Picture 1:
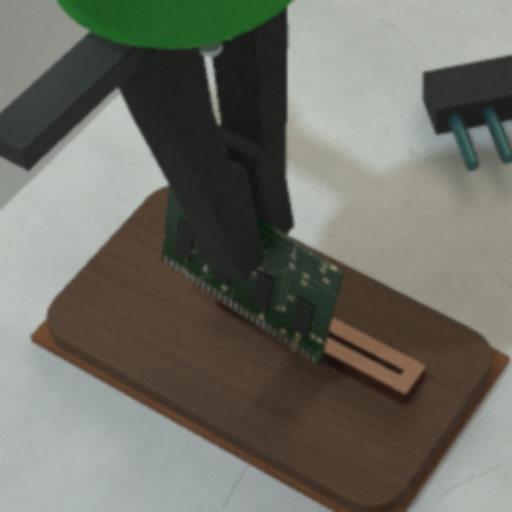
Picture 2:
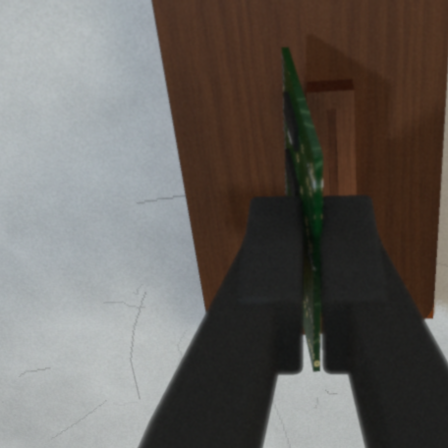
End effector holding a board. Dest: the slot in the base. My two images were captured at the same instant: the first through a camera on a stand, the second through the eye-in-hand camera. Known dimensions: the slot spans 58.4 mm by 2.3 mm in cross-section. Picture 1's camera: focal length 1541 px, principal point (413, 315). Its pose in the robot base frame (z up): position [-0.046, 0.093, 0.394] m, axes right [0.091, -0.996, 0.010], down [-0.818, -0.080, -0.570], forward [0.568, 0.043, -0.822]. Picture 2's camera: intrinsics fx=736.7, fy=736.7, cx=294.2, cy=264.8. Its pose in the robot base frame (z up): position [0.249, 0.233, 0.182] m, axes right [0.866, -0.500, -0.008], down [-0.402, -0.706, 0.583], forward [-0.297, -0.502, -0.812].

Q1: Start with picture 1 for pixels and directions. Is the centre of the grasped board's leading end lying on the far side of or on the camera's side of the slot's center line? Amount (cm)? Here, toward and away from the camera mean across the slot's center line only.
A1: Far side, 0.42 cm
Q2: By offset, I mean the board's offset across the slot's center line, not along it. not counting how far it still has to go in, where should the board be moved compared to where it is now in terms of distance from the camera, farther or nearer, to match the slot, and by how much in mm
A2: nearer, 4.2 mm
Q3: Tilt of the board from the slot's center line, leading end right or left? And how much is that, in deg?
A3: Left, 11 degrees
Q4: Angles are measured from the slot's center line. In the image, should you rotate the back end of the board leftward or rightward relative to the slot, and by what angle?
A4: Leftward, 11°
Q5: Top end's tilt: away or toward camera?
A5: away
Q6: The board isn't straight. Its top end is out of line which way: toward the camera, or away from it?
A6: away
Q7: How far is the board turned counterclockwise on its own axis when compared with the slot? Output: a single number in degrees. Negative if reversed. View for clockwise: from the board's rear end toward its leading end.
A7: -2
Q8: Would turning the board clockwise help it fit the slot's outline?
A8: No.
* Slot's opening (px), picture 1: (318, 328)
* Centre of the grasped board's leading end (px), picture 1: (240, 312)
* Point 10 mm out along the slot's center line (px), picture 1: (317, 309)
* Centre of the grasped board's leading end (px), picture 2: (287, 159)
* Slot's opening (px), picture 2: (334, 213)
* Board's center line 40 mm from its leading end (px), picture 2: (316, 272)
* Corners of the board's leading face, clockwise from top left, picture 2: (281, 50), (288, 50), (292, 247), (286, 248)
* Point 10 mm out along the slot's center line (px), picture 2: (336, 234)
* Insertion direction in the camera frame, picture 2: [0.01, -0.58, 0.81]
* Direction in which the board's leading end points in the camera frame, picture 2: [-0.15, -0.66, 0.73]
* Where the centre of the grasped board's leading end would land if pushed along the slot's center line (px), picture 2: (288, 146)
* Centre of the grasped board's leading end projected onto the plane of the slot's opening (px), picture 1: (241, 325)
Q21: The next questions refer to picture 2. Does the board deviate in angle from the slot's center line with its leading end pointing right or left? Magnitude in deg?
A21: Left, 9 degrees
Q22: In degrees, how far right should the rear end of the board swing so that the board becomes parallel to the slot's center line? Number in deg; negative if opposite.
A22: -9
